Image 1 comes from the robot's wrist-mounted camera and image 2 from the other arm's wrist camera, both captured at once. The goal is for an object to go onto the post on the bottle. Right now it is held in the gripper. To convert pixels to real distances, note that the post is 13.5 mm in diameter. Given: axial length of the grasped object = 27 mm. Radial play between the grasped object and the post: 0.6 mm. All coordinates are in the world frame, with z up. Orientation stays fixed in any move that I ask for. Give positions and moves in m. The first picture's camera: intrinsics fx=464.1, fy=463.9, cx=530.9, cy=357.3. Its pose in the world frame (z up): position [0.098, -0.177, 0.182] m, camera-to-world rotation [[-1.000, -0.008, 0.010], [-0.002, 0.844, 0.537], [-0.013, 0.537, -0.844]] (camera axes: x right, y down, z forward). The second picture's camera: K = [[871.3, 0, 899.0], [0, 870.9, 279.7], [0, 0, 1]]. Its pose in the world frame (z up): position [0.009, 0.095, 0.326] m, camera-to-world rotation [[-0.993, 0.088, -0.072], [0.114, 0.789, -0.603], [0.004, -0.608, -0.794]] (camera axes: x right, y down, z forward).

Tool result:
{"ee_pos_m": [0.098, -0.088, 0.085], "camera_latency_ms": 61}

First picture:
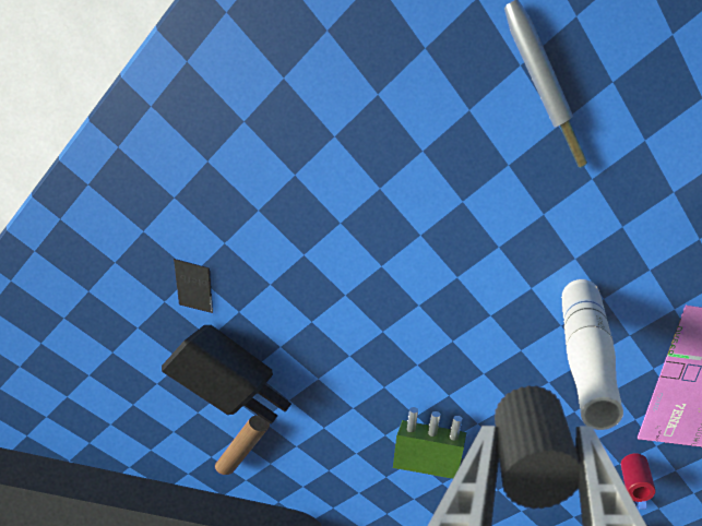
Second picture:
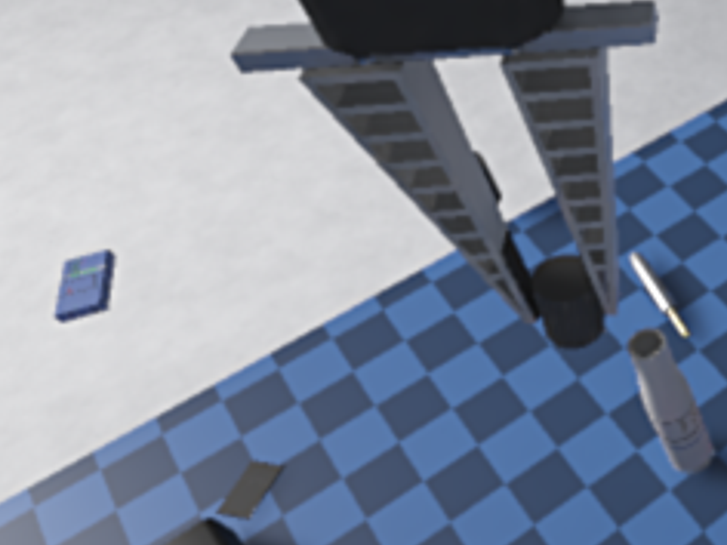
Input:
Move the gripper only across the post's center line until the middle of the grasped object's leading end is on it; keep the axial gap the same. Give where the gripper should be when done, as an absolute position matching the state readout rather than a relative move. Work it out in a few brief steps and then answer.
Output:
Now at [0.098, -0.088, 0.085]
Move by [-0.023, 0.006, 0.000]
x: 0.098 - 0.023 = 0.075
y: -0.088 + 0.006 = -0.082
z: 0.085 + 0.000 = 0.085
So: [0.075, -0.082, 0.085]
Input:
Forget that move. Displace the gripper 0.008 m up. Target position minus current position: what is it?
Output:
[0.000, 0.000, 0.008]
